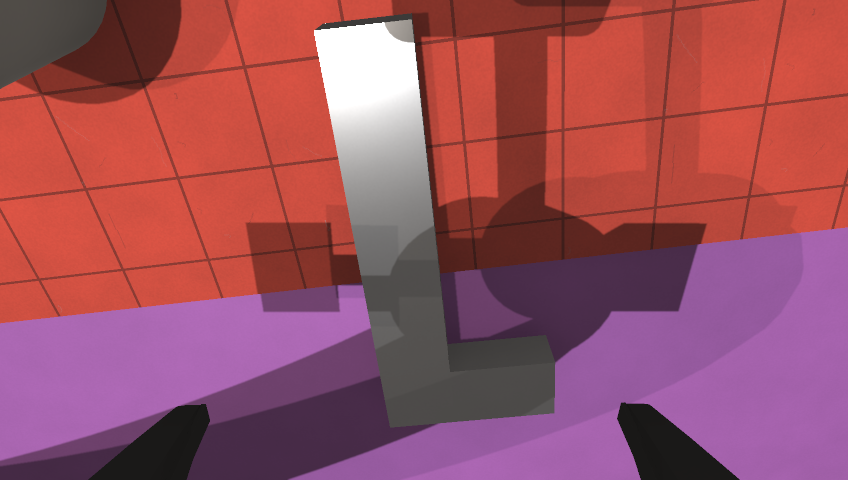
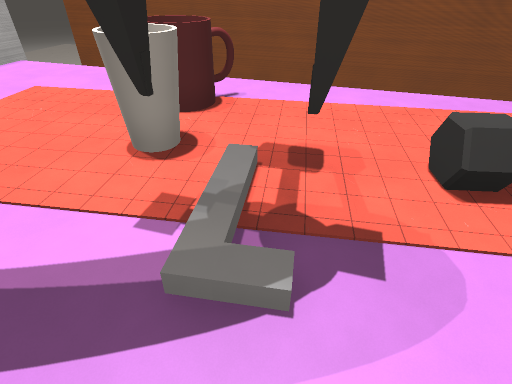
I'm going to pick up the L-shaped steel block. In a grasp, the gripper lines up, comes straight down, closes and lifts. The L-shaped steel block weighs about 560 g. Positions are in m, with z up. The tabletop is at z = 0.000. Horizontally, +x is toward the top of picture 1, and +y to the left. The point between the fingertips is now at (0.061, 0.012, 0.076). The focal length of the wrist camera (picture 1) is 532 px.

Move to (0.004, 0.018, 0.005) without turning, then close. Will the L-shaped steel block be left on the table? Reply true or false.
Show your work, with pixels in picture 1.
Open fingertips: (284, 378) and (517, 377)
Their height above the table: 0.005 m
Way in: a finger hits the L-shaped steel block at (524, 393).
Answer: true
